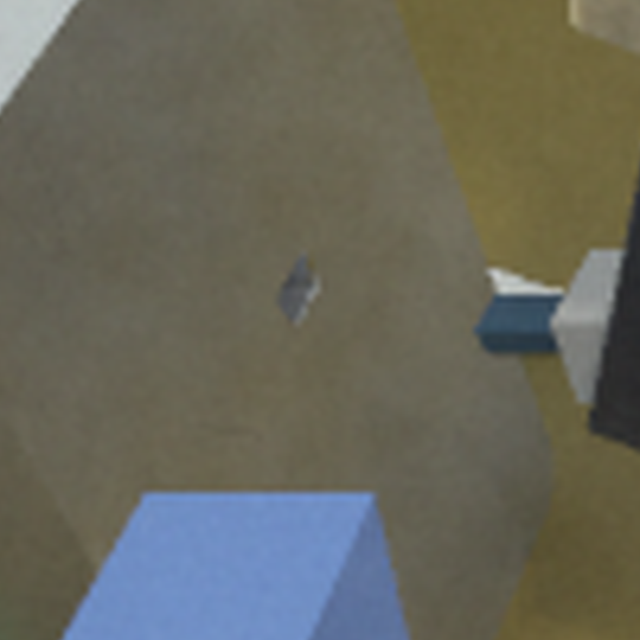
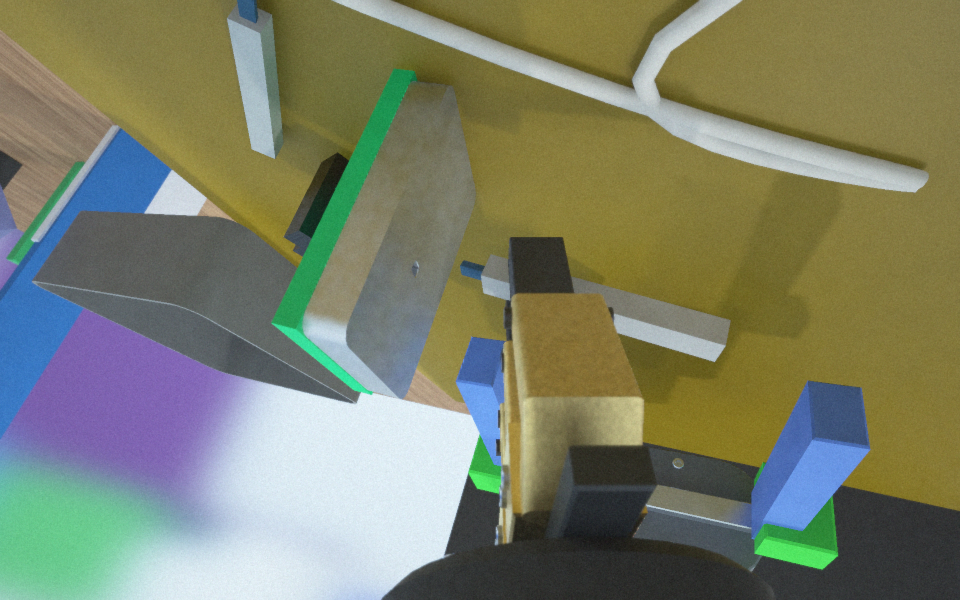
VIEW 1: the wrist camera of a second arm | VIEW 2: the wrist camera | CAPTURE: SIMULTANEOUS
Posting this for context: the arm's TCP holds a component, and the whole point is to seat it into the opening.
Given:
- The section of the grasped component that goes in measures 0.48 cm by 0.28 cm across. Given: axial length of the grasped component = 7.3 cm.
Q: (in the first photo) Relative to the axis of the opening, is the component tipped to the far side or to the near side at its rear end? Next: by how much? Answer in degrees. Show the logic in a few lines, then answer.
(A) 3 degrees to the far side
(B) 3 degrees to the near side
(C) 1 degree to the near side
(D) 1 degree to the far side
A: Tip at (489, 325)
10 mm back along its center line: (612, 325)
If it were straight, that would be at (614, 333)
The difference has a component of 2.6 px to the near side
At about 4.78 px/mm, that's 2.6 / 4.78 = 0.5 mm
Its rear end leans asin(0.5 / 10) = 3° that way, so its tip points to the far side
So: B
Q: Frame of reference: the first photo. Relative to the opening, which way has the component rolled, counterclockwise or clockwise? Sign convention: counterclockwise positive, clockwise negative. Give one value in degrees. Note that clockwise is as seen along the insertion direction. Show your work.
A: Across its tip, its midline runs from (484, 311) to (495, 340)
Matched to the opening, that would run from (483, 312) to (495, 338)
So it's rolled about 7° clockwise
So: -7
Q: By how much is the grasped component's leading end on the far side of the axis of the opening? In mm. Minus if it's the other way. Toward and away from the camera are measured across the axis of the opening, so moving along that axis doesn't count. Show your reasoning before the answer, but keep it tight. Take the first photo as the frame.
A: The first photo: tip at (489, 325), opening at (299, 290)
The second photo: tip at (462, 266), opening at (415, 268)
Let g be the gap along the axis, d the offset away from the first photo's camera, and s the offset downward in the first photo
s ≈ 1.8 mm
In the first photo it looks 13.8 mm out along the axis: 0.89 g + 0.46 d = 13.8
In the second photo it looks -3.4 mm across the axis (down is positive): -0.94 d - 0.34 s = -3.4
Solving: g = 14.0 mm, d = 3.0 mm
So: 3.0
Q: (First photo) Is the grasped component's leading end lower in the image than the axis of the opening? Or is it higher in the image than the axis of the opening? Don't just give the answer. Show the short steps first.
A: Tip at (489, 325), opening at (299, 290)
Gap along the axis ≈ 14.0 mm
Pushed straight in, it lands at (317, 314)
Its miss has a component of 23.0 px toward the bottom of the picture
Scale that way ≈ 13.06 px/mm
Offset = 23.0 / 13.06 = 1.8 mm
So: Lower
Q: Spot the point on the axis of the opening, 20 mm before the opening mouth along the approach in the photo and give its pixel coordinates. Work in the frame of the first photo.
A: (550, 306)
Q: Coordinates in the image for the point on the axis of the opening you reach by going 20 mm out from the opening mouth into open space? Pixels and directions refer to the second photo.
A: (478, 282)
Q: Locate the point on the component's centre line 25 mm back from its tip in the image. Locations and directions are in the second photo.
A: (543, 290)
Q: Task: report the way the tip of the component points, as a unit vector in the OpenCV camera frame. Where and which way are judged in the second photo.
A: [-0.92, -0.28, 0.27]
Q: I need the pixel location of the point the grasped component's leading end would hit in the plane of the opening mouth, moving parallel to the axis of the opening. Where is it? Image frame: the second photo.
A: (418, 257)
